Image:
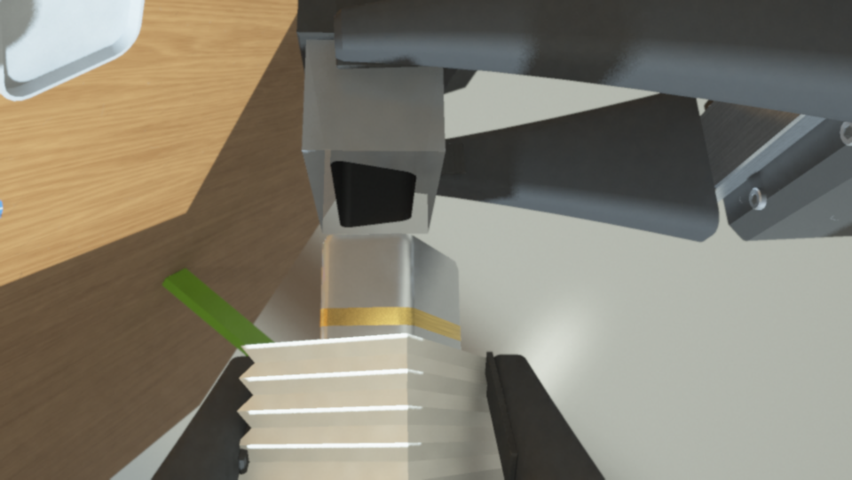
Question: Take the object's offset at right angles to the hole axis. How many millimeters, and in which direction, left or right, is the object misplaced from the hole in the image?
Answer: 5.0 mm, right

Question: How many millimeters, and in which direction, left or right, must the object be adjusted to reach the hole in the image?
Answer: 5.0 mm, left

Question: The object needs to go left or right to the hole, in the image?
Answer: Left

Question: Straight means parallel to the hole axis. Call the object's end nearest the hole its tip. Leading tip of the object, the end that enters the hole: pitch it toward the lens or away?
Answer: Away
